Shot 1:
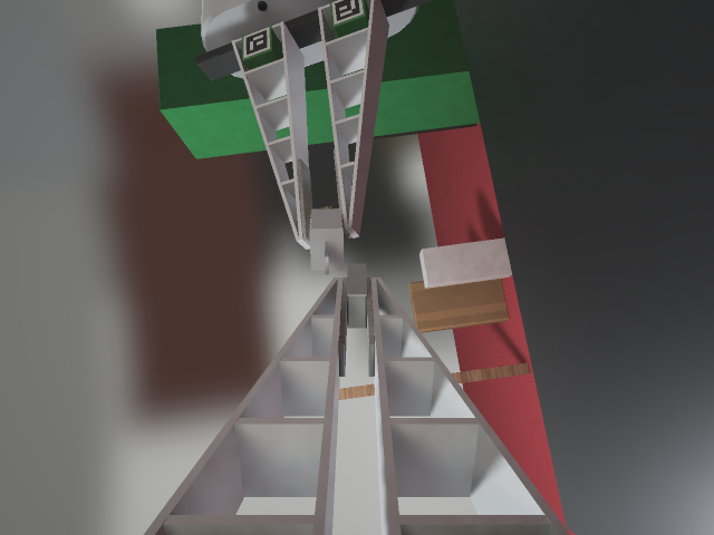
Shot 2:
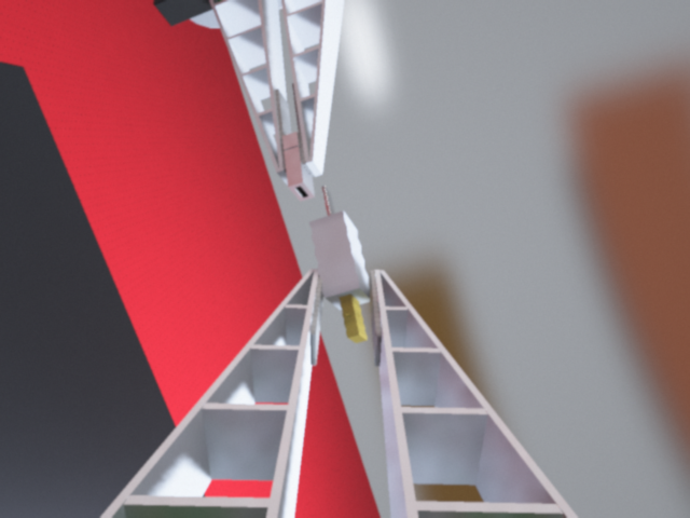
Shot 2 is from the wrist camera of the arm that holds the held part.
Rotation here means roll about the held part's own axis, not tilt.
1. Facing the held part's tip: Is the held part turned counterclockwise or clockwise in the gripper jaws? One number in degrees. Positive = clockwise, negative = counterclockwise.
18

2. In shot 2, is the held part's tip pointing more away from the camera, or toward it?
away
